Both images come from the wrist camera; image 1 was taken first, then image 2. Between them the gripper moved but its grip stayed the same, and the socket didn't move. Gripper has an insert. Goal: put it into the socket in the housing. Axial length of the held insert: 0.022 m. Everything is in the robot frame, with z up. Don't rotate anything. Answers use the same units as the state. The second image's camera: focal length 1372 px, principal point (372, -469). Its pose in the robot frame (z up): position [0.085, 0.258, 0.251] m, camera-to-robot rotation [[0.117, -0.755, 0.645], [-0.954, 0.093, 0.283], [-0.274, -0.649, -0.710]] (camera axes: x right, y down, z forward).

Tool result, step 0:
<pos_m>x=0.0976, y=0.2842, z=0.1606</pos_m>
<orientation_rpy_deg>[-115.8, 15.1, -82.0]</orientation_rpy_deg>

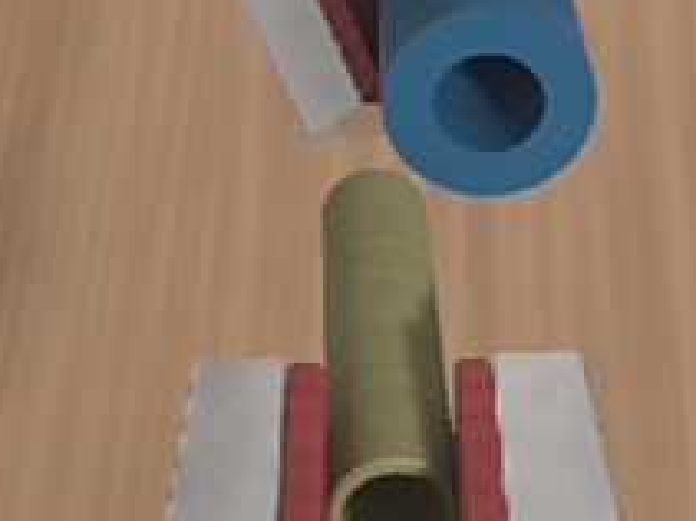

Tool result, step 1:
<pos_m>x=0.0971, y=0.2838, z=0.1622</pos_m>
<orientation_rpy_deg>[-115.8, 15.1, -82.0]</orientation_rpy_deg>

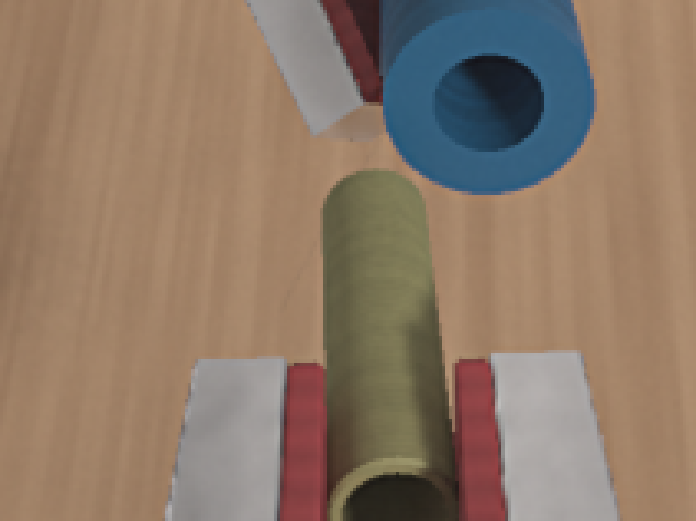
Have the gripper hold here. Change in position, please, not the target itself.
x=0.0000, y=0.0000, z=0.0000
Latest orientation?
[-115.8, 15.1, -82.0]
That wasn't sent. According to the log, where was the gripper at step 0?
x=0.0976, y=0.2842, z=0.1606
